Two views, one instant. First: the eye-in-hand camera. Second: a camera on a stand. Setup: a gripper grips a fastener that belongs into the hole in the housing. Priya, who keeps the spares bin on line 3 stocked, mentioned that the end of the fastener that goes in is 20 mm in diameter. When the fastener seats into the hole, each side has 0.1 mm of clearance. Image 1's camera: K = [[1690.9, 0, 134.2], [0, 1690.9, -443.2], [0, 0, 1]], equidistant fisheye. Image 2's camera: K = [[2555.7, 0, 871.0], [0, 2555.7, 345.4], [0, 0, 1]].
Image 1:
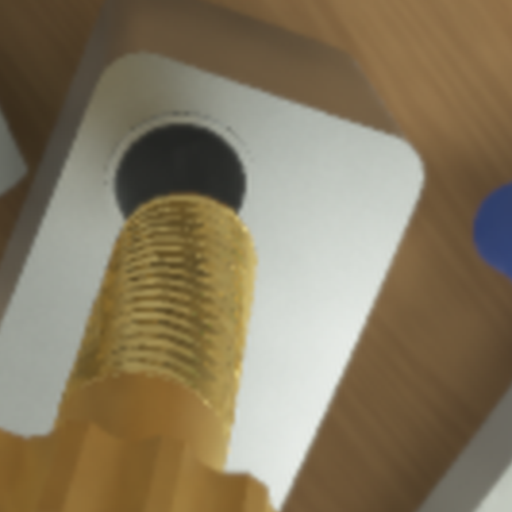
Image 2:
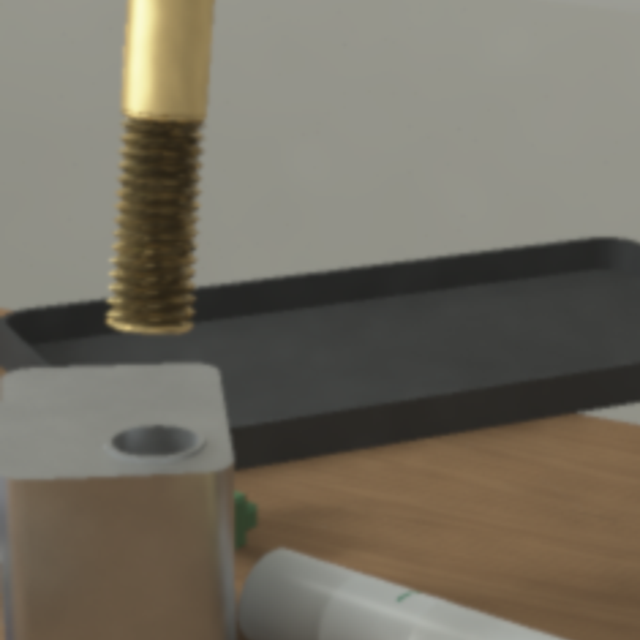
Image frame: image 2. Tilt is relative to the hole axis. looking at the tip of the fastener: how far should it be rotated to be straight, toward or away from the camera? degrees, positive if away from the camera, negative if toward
+9.1°
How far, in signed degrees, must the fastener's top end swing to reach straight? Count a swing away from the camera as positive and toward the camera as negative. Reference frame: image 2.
-9.1°
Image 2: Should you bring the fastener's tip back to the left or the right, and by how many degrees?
The right, 4.7°
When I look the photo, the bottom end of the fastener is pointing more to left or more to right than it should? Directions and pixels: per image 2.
left
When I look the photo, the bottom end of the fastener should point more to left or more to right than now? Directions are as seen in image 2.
right
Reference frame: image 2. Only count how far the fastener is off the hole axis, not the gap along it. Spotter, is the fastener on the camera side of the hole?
No
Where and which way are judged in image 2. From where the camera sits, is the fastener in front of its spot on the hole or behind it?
behind
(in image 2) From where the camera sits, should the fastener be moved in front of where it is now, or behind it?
in front
